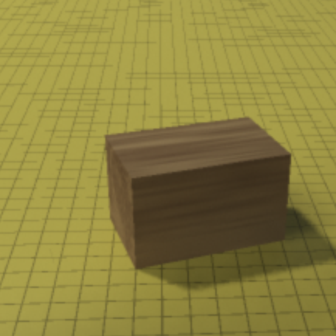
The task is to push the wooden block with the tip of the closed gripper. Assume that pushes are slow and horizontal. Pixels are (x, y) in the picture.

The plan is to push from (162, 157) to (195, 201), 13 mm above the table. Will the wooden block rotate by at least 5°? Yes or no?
No
